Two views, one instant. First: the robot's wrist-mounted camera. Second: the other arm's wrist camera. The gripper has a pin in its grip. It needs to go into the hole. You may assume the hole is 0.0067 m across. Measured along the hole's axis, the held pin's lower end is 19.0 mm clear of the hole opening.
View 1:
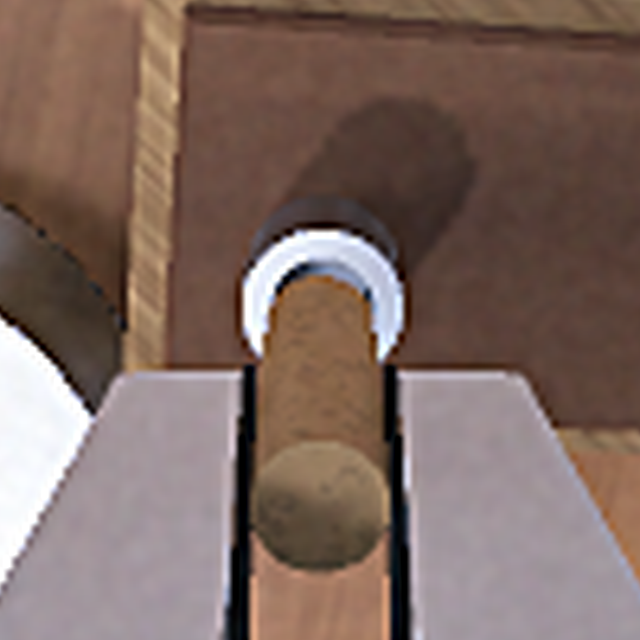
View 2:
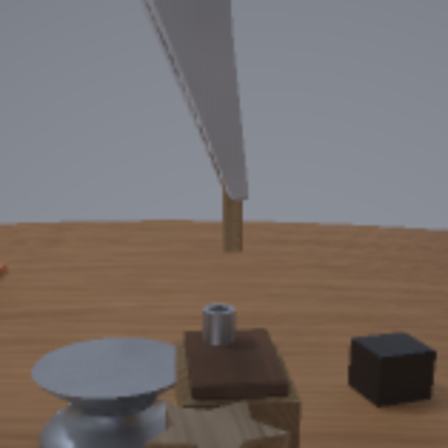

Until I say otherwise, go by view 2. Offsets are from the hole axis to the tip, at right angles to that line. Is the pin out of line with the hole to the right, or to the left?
right
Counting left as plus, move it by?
3.9 mm
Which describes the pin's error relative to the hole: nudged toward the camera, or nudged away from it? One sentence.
It's nudged away from the camera.
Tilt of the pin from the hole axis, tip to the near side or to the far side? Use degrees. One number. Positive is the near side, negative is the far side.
0
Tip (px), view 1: (319, 328)
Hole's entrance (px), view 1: (322, 308)
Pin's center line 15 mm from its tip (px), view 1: (319, 411)
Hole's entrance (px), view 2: (219, 308)
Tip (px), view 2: (232, 250)
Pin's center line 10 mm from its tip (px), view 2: (232, 219)
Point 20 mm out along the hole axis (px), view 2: (219, 248)
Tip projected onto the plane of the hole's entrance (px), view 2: (231, 308)
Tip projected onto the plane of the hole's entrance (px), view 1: (319, 248)
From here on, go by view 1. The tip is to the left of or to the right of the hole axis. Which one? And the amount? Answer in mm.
0.2 mm left
